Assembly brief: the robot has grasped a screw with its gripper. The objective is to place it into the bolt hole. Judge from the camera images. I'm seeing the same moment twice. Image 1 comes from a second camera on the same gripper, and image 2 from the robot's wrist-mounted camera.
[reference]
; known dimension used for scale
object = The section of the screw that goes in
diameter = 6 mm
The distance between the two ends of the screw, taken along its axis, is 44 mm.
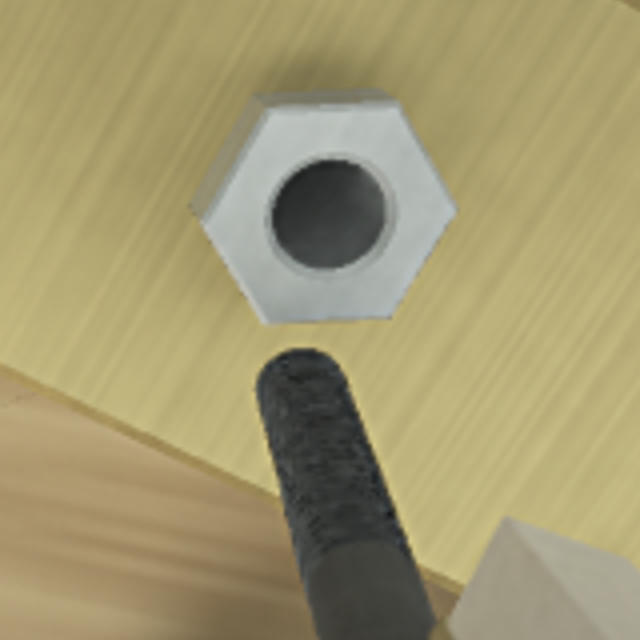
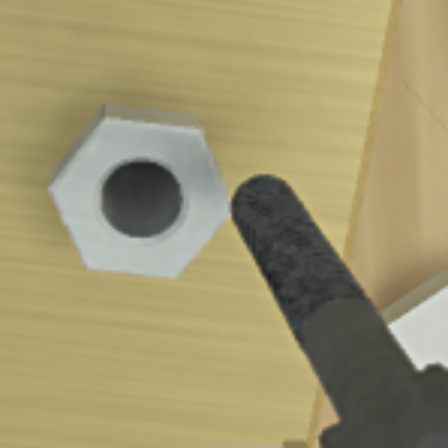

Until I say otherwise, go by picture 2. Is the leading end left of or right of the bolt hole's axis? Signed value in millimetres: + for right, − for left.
10.4
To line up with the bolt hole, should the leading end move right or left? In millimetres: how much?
10.4 mm left
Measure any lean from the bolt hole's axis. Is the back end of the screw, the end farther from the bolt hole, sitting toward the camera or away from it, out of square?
Away from it
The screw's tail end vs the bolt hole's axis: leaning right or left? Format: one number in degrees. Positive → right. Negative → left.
6
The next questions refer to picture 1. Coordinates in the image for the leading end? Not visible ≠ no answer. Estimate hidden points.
(300, 386)
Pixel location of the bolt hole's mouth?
(331, 217)
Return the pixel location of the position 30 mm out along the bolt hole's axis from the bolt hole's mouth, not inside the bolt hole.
(483, 386)
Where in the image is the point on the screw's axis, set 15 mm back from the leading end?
(338, 508)
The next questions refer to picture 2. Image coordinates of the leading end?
(262, 204)
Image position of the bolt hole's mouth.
(141, 202)
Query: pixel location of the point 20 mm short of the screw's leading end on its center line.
(330, 315)
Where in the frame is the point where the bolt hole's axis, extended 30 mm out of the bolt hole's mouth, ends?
(154, 367)
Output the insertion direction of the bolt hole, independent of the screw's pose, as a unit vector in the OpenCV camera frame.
[0.00, -0.27, 0.96]
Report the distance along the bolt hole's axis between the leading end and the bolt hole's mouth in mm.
4.1 mm
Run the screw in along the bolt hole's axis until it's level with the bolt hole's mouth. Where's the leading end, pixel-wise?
(256, 187)
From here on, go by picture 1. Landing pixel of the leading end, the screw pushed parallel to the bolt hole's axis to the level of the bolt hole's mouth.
(286, 363)
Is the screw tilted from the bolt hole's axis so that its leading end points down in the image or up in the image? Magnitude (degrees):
6 deg up
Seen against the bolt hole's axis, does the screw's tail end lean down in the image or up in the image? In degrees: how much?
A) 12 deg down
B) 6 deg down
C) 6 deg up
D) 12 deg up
B
